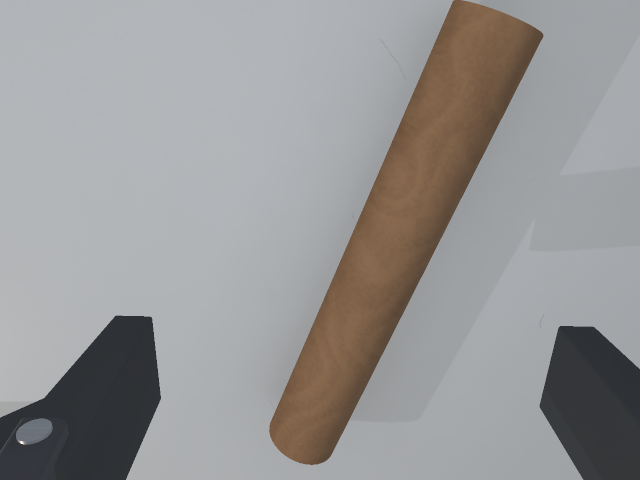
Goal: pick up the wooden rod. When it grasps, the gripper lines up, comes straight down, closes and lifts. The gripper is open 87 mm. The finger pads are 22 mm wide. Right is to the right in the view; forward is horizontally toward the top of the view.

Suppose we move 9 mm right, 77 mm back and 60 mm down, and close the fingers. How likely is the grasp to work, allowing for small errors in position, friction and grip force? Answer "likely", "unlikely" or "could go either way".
could go either way

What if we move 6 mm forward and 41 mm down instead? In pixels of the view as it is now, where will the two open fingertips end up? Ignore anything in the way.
(196, 259) and (492, 267)

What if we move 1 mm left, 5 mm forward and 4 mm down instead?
(154, 330) and (538, 339)

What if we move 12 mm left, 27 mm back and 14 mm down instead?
(137, 415) and (463, 422)
